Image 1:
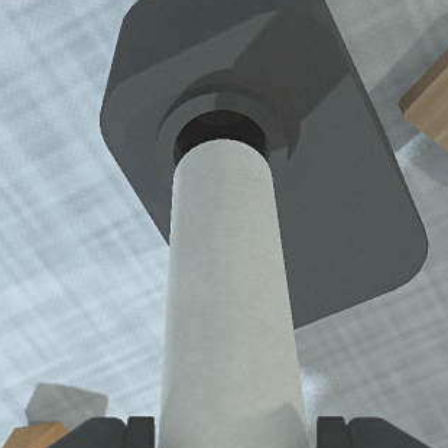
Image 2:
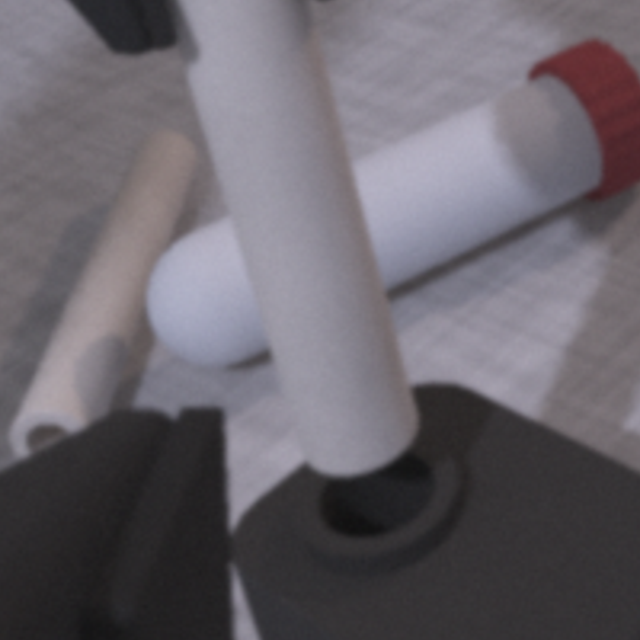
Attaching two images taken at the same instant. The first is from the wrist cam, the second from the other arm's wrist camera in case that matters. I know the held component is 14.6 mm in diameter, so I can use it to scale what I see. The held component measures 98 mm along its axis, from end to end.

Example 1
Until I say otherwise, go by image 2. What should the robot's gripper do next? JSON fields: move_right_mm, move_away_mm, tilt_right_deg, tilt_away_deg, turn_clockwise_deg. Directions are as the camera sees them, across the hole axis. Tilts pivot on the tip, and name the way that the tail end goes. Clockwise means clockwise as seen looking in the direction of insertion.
{"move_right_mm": 0.0, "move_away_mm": 0.0, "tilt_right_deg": 0, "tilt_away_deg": 0, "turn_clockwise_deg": 0}
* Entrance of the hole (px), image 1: (221, 153)
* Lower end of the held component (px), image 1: (222, 183)
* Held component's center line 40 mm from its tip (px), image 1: (230, 360)
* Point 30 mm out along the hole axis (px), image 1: (225, 259)
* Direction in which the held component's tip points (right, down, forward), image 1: [0.00, -0.47, 0.88]
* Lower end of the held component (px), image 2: (359, 432)
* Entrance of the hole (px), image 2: (376, 492)
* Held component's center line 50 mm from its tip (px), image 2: (259, 79)
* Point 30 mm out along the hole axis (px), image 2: (322, 300)
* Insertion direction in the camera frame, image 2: [0.17, 0.89, 0.42]
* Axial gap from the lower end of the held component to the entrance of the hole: 10 mm
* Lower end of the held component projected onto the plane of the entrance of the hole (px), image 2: (377, 492)
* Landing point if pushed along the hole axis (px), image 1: (221, 153)
